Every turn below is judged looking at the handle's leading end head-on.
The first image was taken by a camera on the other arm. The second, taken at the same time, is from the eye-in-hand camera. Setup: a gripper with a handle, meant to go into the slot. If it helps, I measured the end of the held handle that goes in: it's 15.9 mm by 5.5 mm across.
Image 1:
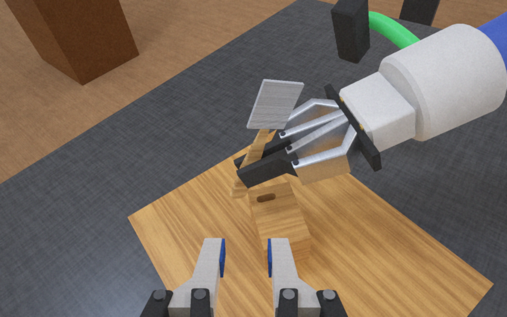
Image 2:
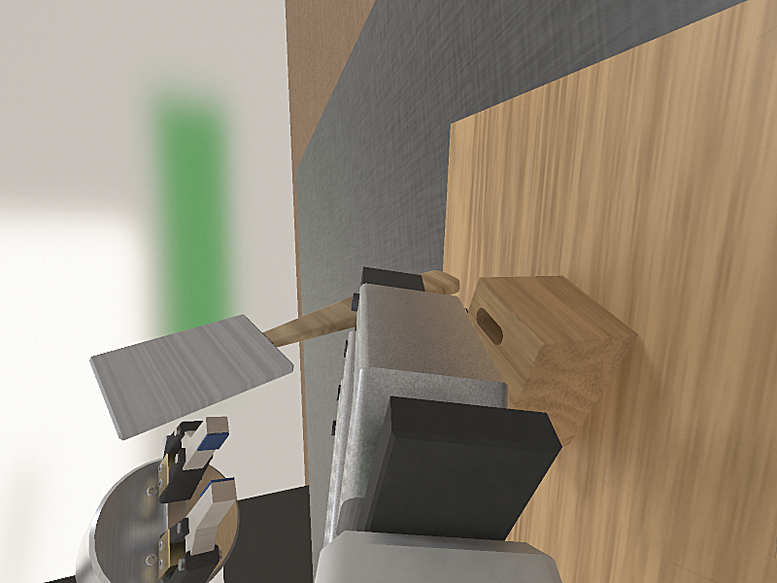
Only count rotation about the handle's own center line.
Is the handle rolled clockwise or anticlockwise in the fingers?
clockwise
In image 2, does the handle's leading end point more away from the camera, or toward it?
away
